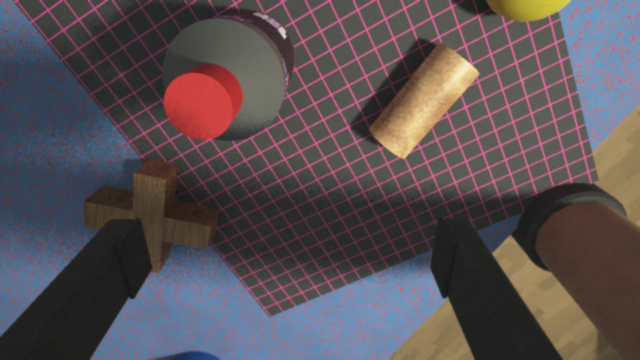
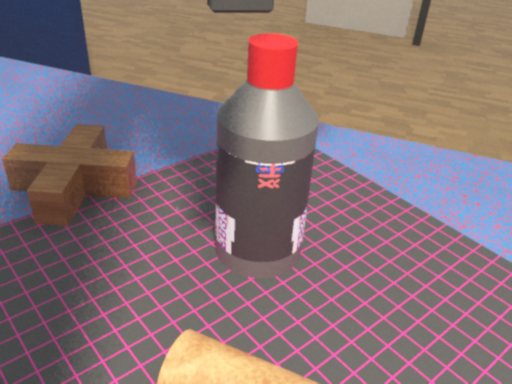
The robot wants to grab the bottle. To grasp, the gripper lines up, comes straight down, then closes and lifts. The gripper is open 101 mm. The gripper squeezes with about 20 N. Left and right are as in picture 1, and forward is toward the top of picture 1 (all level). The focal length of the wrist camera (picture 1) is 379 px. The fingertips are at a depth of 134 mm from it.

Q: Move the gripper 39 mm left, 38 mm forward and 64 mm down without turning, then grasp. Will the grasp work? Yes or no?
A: Yes

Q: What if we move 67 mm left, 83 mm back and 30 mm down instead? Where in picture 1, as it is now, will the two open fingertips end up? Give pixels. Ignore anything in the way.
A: [73, 341] and [268, 341]

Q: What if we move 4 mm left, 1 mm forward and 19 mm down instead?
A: [154, 214] and [409, 213]

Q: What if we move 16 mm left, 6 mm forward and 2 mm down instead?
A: [100, 225] and [389, 225]

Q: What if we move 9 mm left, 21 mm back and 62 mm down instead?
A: [186, 207] and [379, 207]
